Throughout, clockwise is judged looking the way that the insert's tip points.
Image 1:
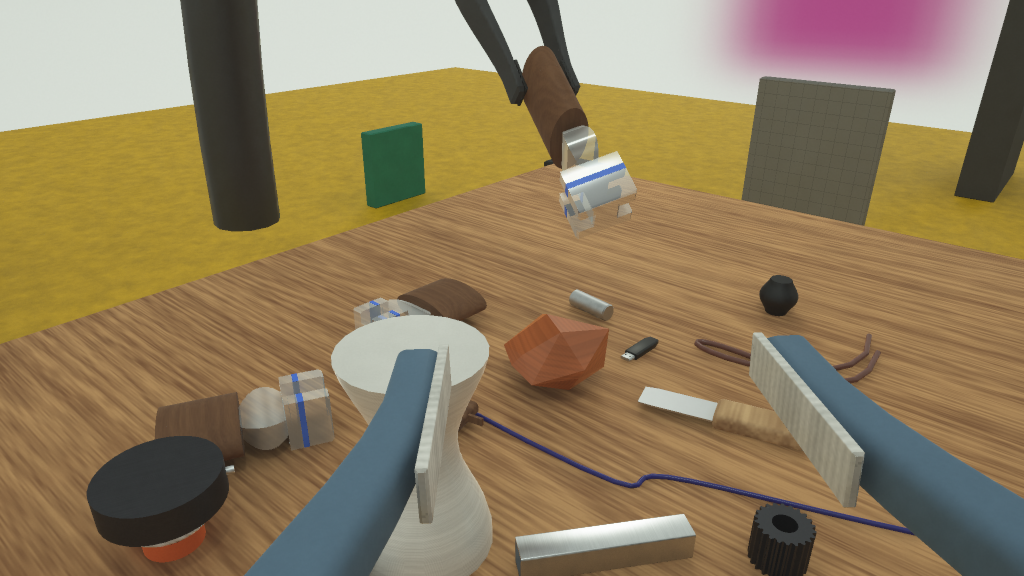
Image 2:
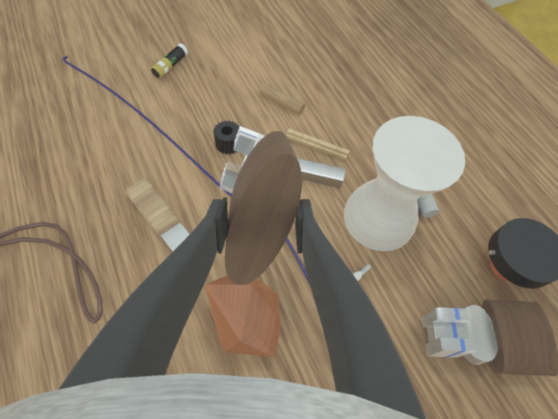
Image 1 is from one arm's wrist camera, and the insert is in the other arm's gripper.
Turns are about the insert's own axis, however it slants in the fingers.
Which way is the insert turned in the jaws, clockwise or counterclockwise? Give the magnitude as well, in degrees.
clockwise, 22.0 degrees
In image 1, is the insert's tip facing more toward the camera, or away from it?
toward
